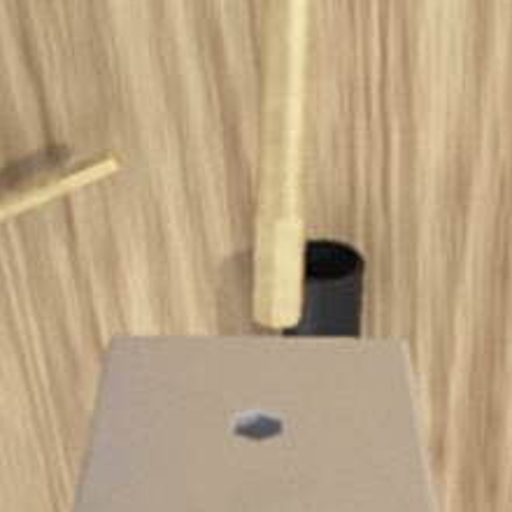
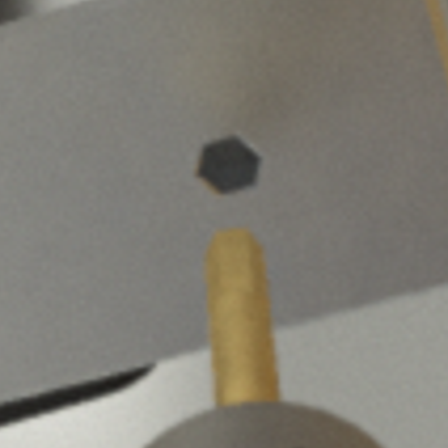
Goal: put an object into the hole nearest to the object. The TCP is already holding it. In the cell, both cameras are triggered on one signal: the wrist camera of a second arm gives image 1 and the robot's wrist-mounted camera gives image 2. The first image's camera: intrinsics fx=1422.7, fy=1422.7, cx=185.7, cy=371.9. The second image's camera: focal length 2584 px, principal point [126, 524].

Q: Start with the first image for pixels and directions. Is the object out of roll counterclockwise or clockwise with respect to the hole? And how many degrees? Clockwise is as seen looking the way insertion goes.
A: 11.0° clockwise
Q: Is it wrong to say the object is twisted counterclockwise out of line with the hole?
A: Yes
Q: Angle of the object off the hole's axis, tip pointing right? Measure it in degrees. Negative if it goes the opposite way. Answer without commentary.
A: -0.6
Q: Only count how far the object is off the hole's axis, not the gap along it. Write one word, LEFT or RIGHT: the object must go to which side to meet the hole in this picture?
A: LEFT
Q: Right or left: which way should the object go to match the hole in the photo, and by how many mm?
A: Left, 1.5 mm
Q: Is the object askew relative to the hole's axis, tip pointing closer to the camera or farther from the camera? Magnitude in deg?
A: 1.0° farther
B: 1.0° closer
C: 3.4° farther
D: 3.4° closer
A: D
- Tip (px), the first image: [276, 320]
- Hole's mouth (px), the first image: [257, 424]
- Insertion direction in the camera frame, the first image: [0.01, 0.87, 0.48]
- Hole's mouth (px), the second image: [229, 166]
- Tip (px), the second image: [233, 250]
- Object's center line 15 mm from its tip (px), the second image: [243, 352]
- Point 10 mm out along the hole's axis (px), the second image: [226, 227]
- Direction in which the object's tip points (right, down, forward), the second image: [-0.01, -0.55, 0.83]
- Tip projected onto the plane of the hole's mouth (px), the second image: [236, 183]
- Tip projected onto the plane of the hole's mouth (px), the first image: [274, 424]
